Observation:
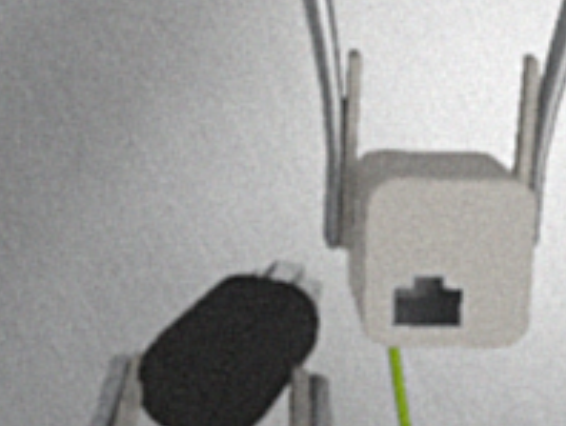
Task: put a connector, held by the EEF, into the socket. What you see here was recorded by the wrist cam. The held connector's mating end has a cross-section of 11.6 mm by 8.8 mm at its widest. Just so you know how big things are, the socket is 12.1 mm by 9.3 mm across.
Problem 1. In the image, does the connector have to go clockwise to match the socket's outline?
No.
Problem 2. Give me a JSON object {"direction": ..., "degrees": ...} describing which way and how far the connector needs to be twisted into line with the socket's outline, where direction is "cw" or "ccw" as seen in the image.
{"direction": "ccw", "degrees": 4.3}
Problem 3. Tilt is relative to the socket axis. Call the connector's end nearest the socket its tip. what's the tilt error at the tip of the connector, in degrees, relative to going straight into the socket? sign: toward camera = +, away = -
-8.7°
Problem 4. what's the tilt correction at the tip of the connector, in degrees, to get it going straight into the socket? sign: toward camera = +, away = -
+8.7°
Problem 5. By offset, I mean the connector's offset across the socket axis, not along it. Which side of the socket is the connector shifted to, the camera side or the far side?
The camera side, 12.4 mm.
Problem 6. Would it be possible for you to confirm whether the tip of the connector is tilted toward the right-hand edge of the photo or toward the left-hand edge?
It is tilted toward the right-hand edge.
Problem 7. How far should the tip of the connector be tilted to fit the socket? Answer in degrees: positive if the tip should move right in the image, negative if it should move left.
-16.8°
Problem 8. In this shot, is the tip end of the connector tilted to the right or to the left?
It's tilted to the right.
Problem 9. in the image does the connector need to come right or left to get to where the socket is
right
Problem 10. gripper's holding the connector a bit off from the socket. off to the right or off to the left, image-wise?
to the left
